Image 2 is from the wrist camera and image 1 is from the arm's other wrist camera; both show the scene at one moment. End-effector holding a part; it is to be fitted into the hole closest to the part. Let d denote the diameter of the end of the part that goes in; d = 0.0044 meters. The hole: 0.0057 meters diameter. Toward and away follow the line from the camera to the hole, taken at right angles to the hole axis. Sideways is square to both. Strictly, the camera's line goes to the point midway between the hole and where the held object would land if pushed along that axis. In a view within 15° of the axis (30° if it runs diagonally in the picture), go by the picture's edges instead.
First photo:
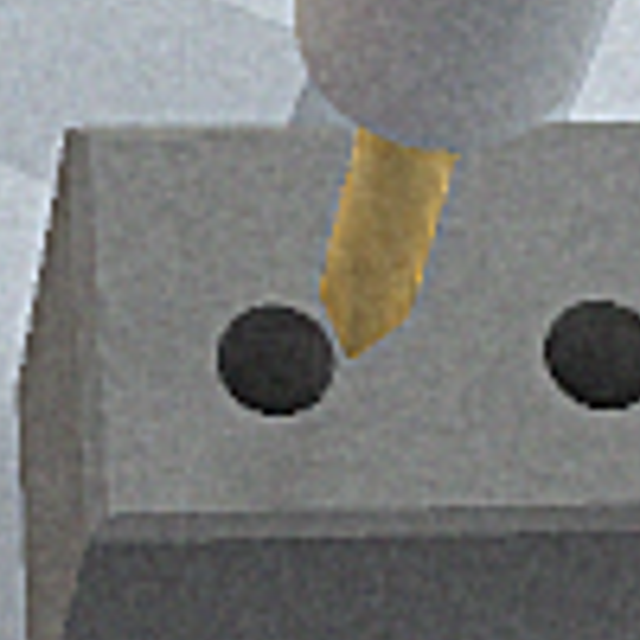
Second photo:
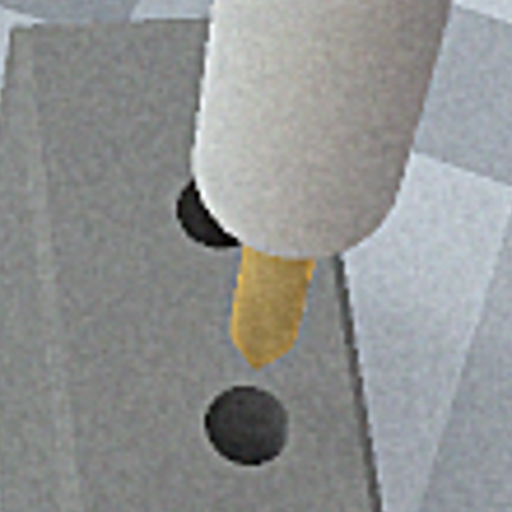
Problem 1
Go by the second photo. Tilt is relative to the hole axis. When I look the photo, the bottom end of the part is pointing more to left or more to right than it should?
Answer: right
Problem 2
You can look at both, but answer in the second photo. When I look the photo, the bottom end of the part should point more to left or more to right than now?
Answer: left
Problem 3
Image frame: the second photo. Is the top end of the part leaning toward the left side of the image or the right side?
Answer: Left side
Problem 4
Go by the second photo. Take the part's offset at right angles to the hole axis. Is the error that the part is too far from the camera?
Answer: Yes
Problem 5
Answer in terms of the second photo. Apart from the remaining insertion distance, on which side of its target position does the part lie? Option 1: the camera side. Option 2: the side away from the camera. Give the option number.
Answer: 2
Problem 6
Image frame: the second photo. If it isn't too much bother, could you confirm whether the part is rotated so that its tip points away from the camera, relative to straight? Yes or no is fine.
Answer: Yes
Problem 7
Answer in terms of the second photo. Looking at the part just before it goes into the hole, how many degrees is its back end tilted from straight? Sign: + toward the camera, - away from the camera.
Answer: +3°
